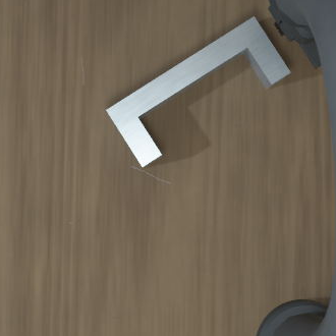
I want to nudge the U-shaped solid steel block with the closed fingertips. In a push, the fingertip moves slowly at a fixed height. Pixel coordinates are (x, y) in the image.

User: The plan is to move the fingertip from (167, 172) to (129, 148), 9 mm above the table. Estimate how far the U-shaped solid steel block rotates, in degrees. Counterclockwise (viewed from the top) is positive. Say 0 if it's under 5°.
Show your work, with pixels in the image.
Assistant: In the image, it goes mostly left.
The center of mass is at (191, 84).
The push's line passes below the center of mass.
Pushing left, below the center of mass, turns it clockwise.
Answer: -15
